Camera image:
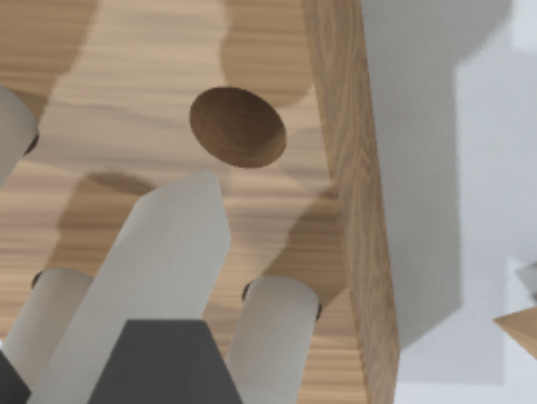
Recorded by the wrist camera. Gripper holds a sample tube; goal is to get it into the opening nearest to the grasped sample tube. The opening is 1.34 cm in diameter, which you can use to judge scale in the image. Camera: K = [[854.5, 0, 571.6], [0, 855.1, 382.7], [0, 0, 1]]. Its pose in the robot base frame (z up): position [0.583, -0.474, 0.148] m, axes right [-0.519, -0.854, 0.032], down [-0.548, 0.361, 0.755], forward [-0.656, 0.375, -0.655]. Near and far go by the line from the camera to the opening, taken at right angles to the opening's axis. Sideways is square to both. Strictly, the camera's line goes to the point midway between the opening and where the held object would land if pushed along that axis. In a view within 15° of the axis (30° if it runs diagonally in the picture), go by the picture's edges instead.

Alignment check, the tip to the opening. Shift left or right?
Right
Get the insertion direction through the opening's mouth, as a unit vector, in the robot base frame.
[0.00, 0.00, -1.00]
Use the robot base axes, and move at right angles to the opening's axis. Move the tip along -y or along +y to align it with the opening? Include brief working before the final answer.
Move right ≈ 1.5 mm, along [-0.90, -0.43, 0.00]
Move farther from the camera ≈ -2.4 mm, along [-0.43, 0.90, 0.00]
y: 1.5 × -0.43 + -2.4 × 0.9 = -2.8 mm
=> -y
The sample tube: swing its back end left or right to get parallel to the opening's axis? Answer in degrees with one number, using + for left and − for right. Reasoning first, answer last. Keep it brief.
Tip at (206, 178)
20 mm back along its center line: (159, 276)
If it were straight, that would be at (165, 275)
The difference has a component of 5.2 px left
At about 9.13 px/mm, that's 5.2 / 9.13 = 0.6 mm
Its back end leans asin(0.6 / 20) = 2° that way, so its tip points right
=> -2
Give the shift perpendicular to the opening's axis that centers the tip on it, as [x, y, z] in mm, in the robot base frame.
[-0.3, -2.8, 0.0]
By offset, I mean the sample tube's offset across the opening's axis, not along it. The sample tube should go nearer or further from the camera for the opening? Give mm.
Nearer, 2.4 mm.
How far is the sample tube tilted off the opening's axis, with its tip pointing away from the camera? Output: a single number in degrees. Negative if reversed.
-1
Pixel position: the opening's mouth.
(238, 129)
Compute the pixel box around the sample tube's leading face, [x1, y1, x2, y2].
[194, 168, 217, 187]
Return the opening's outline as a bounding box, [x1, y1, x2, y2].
[189, 86, 286, 168]
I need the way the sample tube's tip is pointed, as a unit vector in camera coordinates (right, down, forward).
[0.00, -0.76, 0.65]
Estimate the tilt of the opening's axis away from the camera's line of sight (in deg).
37°
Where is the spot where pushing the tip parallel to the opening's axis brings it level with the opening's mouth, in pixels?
(223, 136)
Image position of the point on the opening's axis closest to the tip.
(222, 170)
